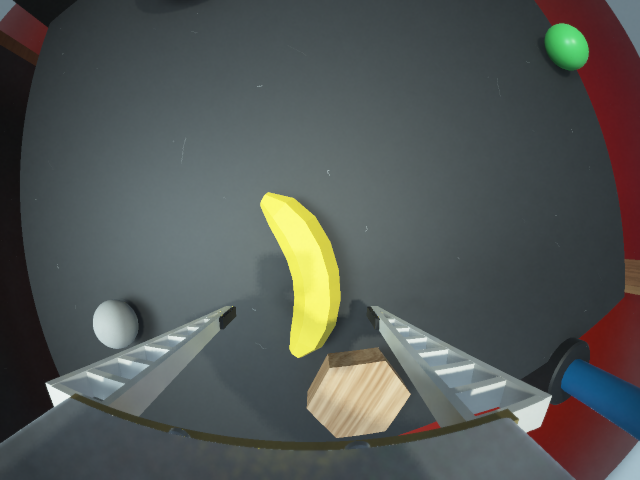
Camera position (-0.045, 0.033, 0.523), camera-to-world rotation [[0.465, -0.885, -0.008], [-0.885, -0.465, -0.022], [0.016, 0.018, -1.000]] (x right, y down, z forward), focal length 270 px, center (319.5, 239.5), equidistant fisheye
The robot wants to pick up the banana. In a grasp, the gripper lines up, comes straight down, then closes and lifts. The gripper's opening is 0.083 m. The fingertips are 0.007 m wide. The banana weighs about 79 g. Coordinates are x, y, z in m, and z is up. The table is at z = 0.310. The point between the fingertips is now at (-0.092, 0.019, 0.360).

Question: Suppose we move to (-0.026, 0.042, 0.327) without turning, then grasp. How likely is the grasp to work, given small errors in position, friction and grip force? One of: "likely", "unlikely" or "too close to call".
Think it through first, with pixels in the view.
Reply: Open fingertips: (259, 207) and (371, 206)
Their height above the table: 0.017 m
Way in: clear.
The fingers overlap it by 0.009 m from their tips.
They meet a corner or a slope.
That's too steep for friction to hold.
Answer: unlikely

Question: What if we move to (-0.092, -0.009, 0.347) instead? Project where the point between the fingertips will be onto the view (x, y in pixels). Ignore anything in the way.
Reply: (338, 325)

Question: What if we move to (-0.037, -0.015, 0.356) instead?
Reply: (387, 260)
